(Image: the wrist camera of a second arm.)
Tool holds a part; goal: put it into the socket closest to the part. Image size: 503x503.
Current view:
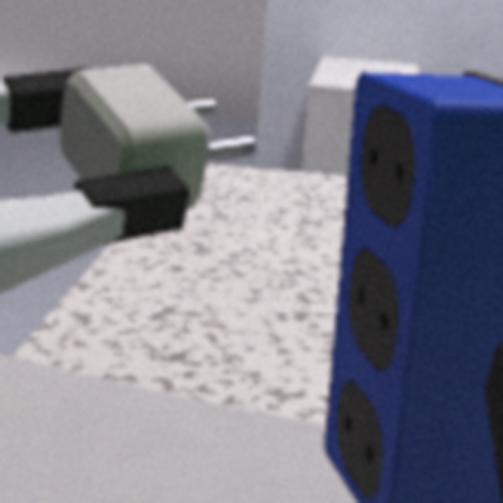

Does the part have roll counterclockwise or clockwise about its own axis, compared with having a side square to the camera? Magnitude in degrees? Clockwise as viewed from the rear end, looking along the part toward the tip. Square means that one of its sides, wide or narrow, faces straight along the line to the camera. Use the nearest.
Clockwise, 34 deg

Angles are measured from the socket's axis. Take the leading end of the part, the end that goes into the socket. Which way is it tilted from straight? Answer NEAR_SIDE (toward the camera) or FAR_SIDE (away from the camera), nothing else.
FAR_SIDE

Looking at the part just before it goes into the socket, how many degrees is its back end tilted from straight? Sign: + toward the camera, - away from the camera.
+19°

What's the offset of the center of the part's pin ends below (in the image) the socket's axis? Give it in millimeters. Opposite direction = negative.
-9

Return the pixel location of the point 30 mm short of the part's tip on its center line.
(124, 141)

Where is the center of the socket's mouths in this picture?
(385, 164)

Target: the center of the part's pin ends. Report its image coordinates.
(232, 126)

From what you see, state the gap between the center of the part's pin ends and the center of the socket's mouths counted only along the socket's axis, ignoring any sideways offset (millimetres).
44 mm

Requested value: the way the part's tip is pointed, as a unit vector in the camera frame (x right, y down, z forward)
[0.80, -0.15, 0.59]

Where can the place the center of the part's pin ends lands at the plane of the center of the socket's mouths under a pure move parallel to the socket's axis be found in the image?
(397, 129)

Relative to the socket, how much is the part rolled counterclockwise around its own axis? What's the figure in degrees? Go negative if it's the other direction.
-20

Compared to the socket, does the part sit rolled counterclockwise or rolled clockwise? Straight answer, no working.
Clockwise

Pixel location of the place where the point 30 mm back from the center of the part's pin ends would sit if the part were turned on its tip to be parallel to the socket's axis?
(113, 124)

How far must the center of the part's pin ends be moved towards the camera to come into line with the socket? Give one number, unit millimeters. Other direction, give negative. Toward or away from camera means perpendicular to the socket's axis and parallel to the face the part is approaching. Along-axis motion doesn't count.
-8

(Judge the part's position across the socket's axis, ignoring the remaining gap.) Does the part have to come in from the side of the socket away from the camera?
No
